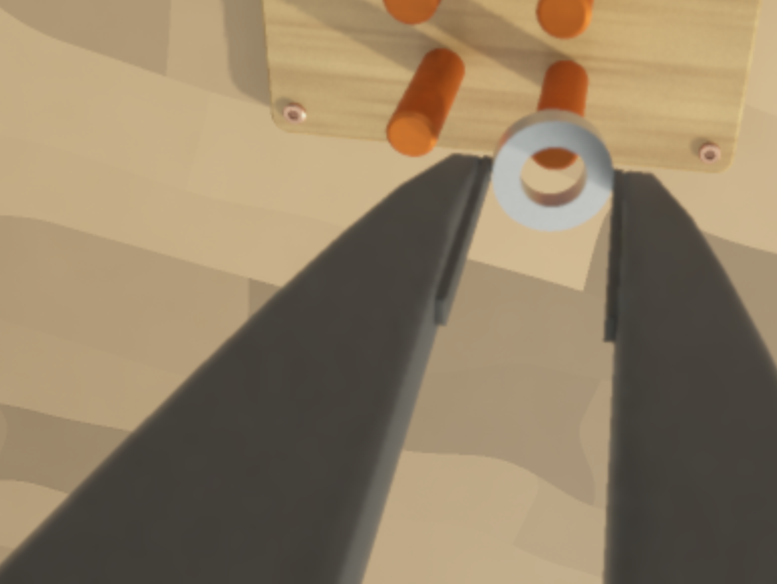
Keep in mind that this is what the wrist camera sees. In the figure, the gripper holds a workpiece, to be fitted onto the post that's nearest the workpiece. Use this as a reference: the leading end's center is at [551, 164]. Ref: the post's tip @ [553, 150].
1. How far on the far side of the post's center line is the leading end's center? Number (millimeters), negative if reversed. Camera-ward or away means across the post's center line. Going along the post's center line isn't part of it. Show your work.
Leading end at [551, 164], post at [553, 150]
Gap along the axis ≈ 3.4 mm
Pushed straight on, it lands at [553, 154]
Its miss has a component of 3.9 px further from the camera
Scale that way ≈ 5.06 px/mm
Offset = 3.9 / 5.06 = 0.8 mm
Final answer: 0.8

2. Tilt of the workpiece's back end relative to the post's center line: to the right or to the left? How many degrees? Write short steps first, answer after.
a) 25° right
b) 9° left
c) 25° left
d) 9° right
Leading end at [551, 164]
10 mm back along its center line: [556, 190]
If it were straight, that would be at [545, 194]
The difference has a component of 9.5 px to the right
At about 6.27 px/mm, that's 9.5 / 6.27 = 1.5 mm
Its back end leans asin(1.5 / 10) = 9° that way, so its leading end points to the left
Final answer: d

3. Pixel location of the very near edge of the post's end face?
[556, 131]

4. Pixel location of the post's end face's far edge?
[550, 168]
